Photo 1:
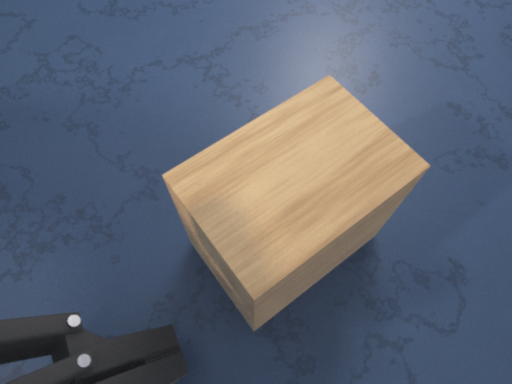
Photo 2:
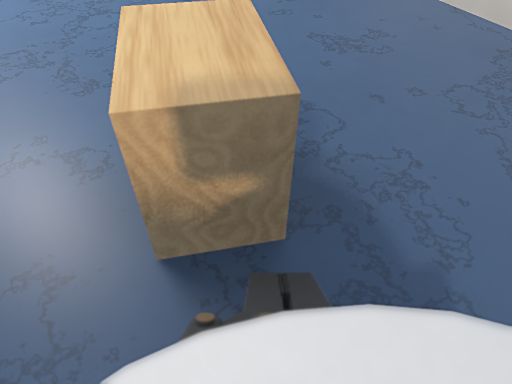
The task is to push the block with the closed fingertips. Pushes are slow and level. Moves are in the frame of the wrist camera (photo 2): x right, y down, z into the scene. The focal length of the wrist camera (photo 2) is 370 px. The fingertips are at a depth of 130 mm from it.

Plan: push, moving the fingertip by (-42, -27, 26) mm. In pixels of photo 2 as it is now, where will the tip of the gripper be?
(177, 217)

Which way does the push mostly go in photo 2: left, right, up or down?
left

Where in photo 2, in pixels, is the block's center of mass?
(204, 124)

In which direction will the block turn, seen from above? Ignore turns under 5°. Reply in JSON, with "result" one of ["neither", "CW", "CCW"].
{"result": "CW"}
